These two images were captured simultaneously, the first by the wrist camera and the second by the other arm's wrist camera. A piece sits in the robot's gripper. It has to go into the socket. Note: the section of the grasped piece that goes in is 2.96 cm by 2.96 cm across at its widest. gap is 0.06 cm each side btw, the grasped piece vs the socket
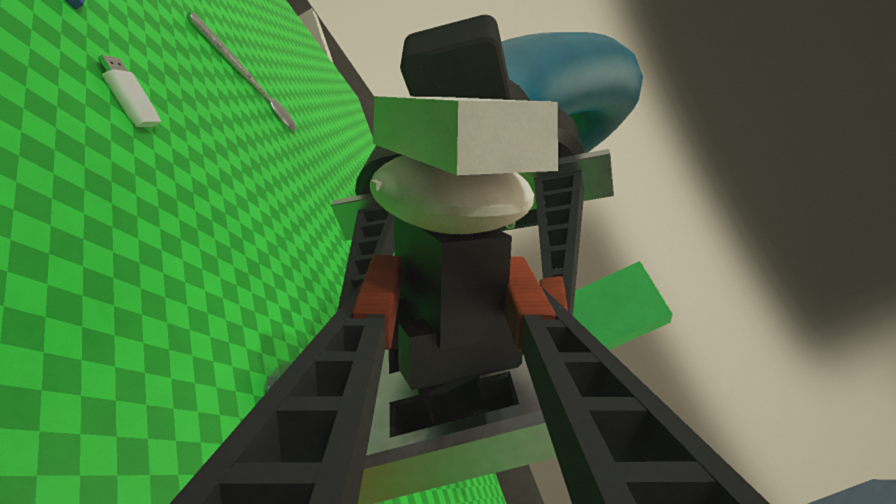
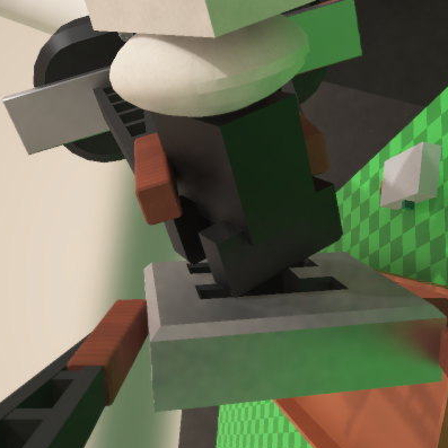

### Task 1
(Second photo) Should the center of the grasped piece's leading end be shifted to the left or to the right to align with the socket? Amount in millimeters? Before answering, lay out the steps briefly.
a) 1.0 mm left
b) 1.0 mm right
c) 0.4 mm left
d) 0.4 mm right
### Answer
Tip at (256, 247), socket at (260, 275)
Gap along the axis ≈ 6.9 mm
Pushed straight in, it lands at (256, 276)
Its miss has a component of 4.1 px to the left
Scale that way ≈ 4.16 px/mm
Offset = 4.1 / 4.16 = 1.0 mm
Answer: b
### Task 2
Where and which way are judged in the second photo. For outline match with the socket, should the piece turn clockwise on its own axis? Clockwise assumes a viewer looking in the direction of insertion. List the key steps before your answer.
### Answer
Across its tip, its midline runs from (205, 274) to (303, 222)
Matched to the socket, that would run from (199, 266) to (311, 229)
So it's rolled about 18° anticlockwise
Answer: Yes
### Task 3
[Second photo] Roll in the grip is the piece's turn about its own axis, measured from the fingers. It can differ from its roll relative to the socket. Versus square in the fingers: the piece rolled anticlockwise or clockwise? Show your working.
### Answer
Across its tip, its midline runs from (205, 274) to (303, 222)
Square in the fingers, that would run from (199, 265) to (312, 230)
So it's rolled about 21° anticlockwise
Answer: Anticlockwise
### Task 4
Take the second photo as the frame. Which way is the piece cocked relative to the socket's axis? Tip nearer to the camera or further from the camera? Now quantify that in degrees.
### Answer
18 deg further
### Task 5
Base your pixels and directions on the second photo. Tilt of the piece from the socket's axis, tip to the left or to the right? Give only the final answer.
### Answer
Right
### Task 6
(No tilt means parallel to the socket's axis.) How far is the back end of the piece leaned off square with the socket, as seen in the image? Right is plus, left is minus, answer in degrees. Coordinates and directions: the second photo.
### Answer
-13°
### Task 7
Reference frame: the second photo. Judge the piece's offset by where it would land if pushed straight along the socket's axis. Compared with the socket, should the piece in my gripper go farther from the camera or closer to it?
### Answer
It should go farther from the camera.
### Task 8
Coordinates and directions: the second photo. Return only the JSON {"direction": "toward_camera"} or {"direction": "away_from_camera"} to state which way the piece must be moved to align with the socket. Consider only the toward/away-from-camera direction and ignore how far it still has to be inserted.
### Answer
{"direction": "away_from_camera"}
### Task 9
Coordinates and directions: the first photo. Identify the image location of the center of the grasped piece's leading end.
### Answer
(444, 351)
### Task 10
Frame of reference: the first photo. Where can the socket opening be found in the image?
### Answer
(447, 372)
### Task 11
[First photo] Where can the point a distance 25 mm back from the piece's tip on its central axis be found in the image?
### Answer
(446, 262)
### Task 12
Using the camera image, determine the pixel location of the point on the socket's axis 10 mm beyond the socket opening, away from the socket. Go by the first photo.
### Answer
(437, 346)
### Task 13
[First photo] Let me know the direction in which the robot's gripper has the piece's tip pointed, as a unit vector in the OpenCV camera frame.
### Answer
[-0.02, 0.95, 0.30]
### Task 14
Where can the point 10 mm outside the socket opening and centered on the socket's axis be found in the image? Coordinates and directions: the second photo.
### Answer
(260, 234)
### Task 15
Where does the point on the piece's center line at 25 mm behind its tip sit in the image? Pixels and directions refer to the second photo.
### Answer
(228, 148)
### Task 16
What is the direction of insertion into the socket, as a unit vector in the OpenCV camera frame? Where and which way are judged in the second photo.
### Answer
[0.01, 0.96, 0.27]
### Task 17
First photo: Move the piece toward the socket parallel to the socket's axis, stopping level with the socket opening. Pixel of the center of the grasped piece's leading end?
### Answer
(450, 369)
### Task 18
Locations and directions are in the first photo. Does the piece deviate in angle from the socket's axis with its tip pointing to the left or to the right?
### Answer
Left
